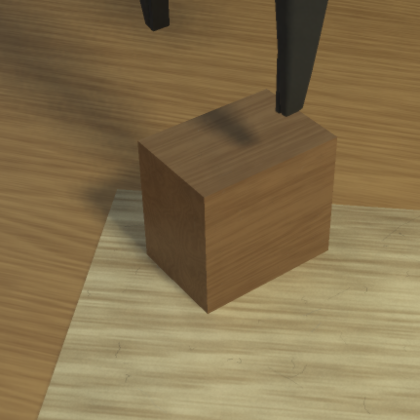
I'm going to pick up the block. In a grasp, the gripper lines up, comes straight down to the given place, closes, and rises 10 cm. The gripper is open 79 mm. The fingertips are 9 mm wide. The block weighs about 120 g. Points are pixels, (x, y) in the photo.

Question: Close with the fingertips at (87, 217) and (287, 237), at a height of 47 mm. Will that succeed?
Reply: No.
